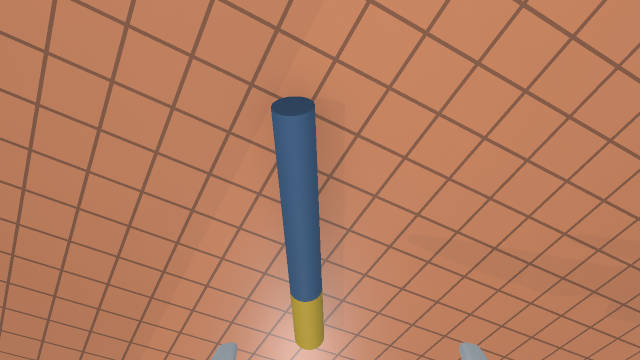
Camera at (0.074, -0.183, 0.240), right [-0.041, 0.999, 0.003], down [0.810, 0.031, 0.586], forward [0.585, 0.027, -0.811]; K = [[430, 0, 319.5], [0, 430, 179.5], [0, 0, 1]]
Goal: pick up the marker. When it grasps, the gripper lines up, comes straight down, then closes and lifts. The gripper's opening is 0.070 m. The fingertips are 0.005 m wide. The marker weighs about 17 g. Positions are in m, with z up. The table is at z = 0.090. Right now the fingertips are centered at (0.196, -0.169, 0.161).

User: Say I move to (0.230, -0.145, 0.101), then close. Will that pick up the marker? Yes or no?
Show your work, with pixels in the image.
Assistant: Open fingertips: (312, 276) and (459, 277)
Their height above the table: 0.011 m
Way in: a finger hits the marker at (305, 285).
Answer: No

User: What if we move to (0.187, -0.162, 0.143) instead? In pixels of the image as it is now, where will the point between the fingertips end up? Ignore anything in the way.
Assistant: (367, 283)

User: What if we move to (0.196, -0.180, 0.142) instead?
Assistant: (315, 298)

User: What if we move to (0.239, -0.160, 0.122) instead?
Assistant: (356, 324)

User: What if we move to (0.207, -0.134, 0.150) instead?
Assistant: (443, 337)

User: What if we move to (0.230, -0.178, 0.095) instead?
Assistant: (316, 264)
